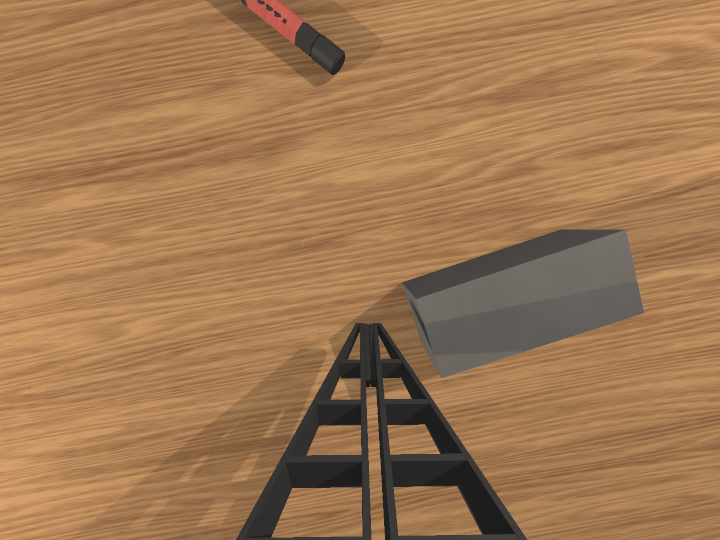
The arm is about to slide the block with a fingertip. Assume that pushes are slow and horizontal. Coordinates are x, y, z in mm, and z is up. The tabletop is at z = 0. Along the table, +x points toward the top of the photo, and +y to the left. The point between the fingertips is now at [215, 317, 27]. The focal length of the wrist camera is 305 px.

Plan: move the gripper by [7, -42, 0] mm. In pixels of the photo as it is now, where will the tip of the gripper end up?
[463, 310]

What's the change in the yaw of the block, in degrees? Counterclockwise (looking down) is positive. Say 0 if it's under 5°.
0
